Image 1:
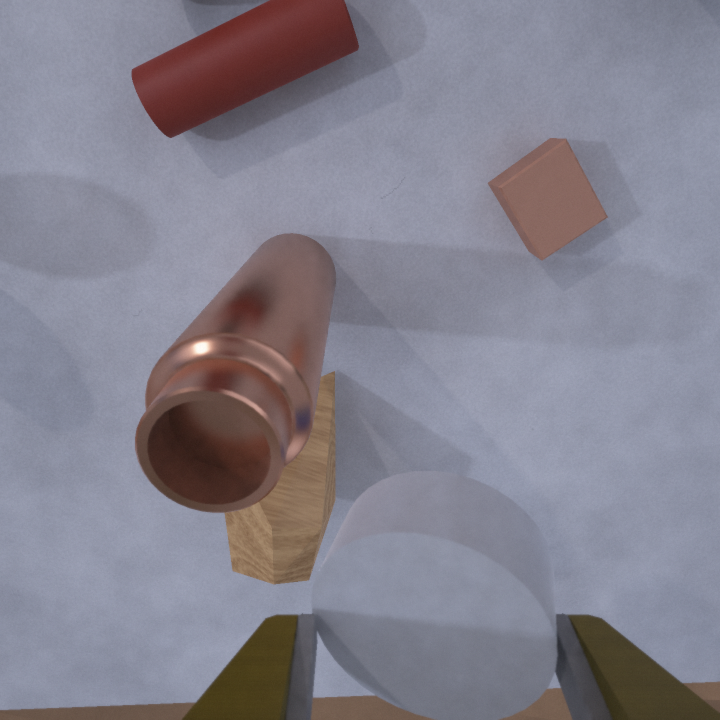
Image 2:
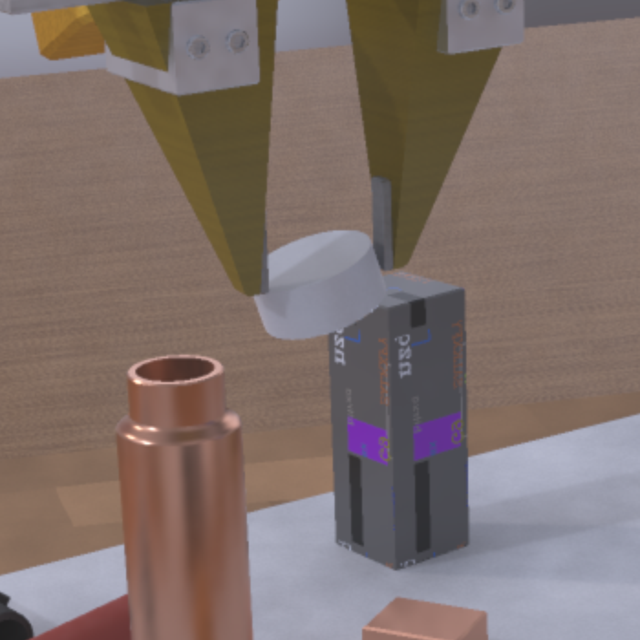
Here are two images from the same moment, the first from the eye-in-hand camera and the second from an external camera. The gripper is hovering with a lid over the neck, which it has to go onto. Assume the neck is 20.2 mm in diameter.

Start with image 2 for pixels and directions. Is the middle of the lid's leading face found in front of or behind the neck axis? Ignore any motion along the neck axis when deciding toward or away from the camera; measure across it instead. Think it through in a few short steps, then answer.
Image 2: leading end at [325, 308], neck at [175, 369]
Image 1: leading end at [442, 559], neck at [209, 454]
Let g be the gap along the axis, d the offset away from image 2's camera, and s the offset to the right in image 2
s ≈ 31.5 mm
In image 2 it looks 10.5 mm out along the axis: 0.95 g + 0.3 d - 0.01 s = 10.5
In image 1 it looks 1.0 mm out along the axis: 0.6 g - 0.8 d - 0.02 s = 1.0
Solving: g = 9.7 mm, d = 5.3 mm
Answer: behind
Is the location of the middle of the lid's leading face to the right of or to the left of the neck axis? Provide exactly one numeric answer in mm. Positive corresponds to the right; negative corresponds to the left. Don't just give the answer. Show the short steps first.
Leading end at [325, 308], neck at [175, 369]
Gap along the axis ≈ 9.7 mm
Pushed straight on, it lands at [327, 353]
Its miss has a component of 152.7 px to the right
Scale that way ≈ 4.85 px/mm
Offset = 152.7 / 4.85 = 31.5 mm
Answer: 31.5
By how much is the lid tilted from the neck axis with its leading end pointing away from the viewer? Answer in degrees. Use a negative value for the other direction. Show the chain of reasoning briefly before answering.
If it were straight, the lid would be seen about 74° from end-on
It's seen about 67° from end-on
Its back end leans 74 - 67 = 7° toward the viewer, so its leading end points away from the viewer
Answer: 7
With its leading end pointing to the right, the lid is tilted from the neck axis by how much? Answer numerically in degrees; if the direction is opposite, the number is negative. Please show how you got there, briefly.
Leading end at [325, 308]
10 mm back along its center line: [310, 265]
If it were straight, that would be at [323, 261]
The difference has a component of 13.3 px to the left
At about 4.93 px/mm, that's 13.3 / 4.93 = 2.7 mm
Its back end leans asin(2.7 / 10) = 16° that way, so its leading end points to the right
Answer: 16
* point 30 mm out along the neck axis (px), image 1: [114, 657]
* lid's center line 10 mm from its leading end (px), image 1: [428, 623]
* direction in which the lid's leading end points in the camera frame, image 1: [0.29, -0.37, 0.88]
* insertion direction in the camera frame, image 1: [0.00, -0.39, 0.92]
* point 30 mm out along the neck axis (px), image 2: [166, 228]
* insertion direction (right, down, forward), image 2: [0.08, 0.94, 0.33]
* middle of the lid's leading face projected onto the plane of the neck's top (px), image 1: [432, 508]
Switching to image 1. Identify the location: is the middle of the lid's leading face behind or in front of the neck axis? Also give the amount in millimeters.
5.4 mm behind
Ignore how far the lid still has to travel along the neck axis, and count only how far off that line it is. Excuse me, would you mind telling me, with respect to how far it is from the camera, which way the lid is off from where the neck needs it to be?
Too far from the camera
